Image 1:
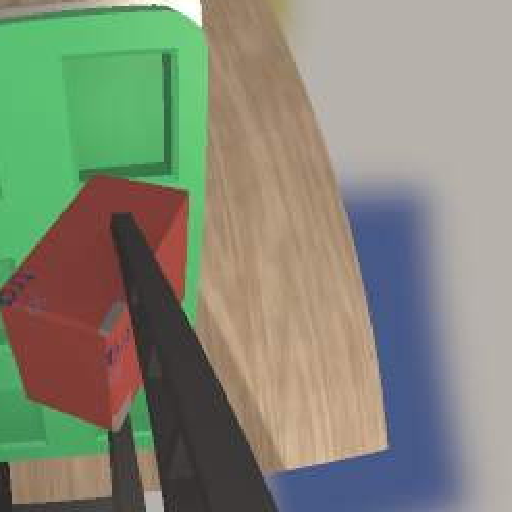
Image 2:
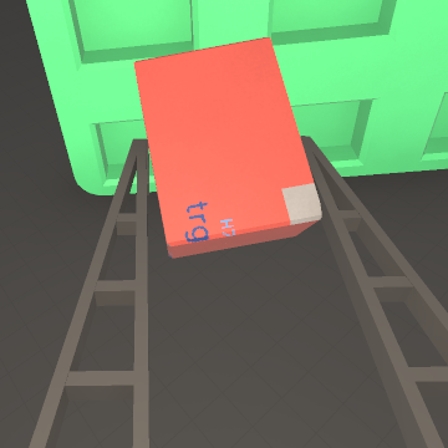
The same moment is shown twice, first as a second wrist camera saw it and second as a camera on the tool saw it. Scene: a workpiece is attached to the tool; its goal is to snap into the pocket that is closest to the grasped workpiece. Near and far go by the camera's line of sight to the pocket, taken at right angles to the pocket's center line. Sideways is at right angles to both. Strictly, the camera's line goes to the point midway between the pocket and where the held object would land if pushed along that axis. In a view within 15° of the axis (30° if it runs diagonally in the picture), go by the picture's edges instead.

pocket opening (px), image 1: (124,121)
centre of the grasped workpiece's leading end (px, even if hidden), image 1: (144,235)
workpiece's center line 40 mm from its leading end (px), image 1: (78,343)
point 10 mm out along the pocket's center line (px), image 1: (130,133)
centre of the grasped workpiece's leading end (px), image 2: (199,71)
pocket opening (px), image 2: (132,21)
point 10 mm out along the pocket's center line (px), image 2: (131,34)
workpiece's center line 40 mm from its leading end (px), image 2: (231,206)
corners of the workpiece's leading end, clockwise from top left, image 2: (136,60), (265,37), (252,79), (142,99)
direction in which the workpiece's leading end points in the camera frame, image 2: [-0.17, -0.93, 0.33]
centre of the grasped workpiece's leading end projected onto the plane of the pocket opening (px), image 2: (189,18)
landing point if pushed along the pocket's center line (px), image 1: (123,178)
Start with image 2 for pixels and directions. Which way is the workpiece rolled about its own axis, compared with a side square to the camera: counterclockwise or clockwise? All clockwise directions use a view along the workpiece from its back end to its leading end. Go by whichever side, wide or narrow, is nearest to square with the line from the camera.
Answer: clockwise
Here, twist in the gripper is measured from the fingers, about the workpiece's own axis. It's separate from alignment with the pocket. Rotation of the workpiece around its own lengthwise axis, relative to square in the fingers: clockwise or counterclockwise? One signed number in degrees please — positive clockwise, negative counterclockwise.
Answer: -3
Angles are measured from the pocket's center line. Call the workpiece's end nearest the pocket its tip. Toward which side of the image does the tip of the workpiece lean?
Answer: Left
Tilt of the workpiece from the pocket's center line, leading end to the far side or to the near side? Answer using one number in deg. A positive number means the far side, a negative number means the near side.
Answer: -31
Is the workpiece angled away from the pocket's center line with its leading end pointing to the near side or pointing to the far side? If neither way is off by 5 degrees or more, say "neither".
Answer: near side
